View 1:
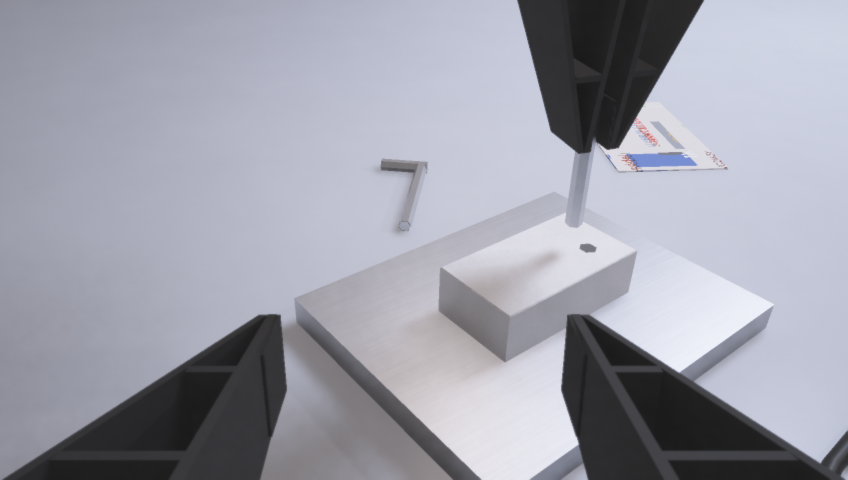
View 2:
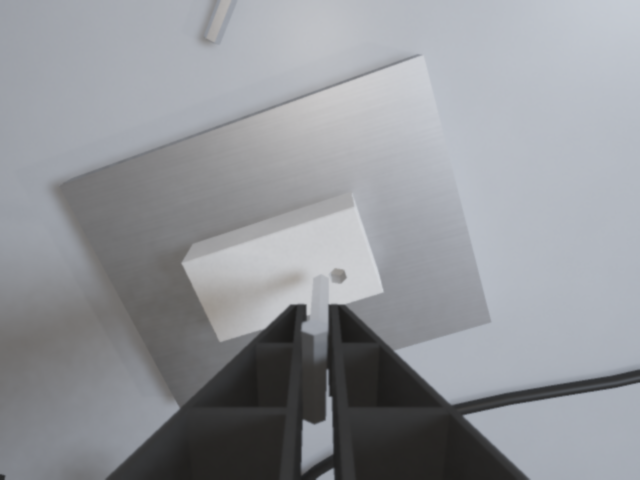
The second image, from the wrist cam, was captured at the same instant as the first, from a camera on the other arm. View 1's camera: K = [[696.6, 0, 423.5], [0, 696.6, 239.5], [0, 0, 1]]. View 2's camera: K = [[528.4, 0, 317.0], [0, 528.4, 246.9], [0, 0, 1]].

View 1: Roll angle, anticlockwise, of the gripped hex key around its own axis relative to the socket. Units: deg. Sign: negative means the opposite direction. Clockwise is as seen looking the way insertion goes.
-19
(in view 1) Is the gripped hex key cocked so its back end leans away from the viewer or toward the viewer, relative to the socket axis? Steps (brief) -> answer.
Tip at (573, 224)
20 mm back along its center line: (582, 167)
If it were straight, that would be at (582, 166)
The difference has a component of 1.5 px toward the viewer
At about 1.46 px/mm, that's 1.5 / 1.46 = 1.0 mm
Its back end leans asin(1.0 / 20) = 3° that way, so its tip points away from the viewer
=> toward
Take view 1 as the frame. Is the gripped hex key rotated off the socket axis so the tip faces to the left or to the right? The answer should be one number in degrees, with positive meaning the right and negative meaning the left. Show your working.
Tip at (573, 224)
20 mm back along its center line: (582, 167)
If it were straight, that would be at (582, 166)
The difference has a component of 0.1 px to the left
At about 3.46 px/mm, that's 0.1 / 3.46 = 0.0 mm
Its back end leans asin(0.0 / 20) = 0° that way
=> 0
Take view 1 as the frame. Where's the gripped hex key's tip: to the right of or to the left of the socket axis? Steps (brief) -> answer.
Tip at (573, 224), socket at (587, 248)
Gap along the axis ≈ 8.6 mm
Pushed straight in, it lands at (569, 247)
Its miss has a component of 18.0 px to the left
Scale that way ≈ 3.22 px/mm
Offset = 18.0 / 3.22 = 5.6 mm
=> left
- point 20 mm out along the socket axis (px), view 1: (597, 192)
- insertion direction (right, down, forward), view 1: [-0.02, 0.85, 0.53]
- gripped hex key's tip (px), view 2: (321, 281)
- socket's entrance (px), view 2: (337, 276)
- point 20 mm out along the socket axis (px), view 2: (340, 306)
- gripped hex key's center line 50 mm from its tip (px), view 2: (315, 393)
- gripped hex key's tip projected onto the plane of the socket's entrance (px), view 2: (321, 269)
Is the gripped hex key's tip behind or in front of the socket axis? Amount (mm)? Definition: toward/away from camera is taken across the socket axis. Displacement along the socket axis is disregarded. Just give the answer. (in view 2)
in front, 2.5 mm
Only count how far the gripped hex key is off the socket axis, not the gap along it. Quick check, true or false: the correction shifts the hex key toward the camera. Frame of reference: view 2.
False
